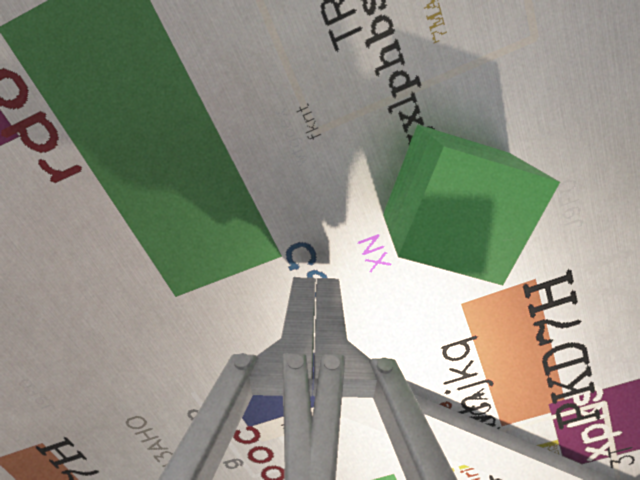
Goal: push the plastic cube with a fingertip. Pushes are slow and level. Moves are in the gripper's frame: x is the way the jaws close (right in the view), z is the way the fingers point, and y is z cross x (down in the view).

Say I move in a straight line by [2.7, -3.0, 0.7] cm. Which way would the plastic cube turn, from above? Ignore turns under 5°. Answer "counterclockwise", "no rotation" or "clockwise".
clockwise

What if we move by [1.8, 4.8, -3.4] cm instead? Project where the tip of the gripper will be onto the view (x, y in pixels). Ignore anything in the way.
[359, 445]

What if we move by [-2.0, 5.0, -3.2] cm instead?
[257, 441]

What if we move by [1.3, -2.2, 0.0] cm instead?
[356, 241]

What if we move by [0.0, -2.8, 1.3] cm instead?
[318, 203]
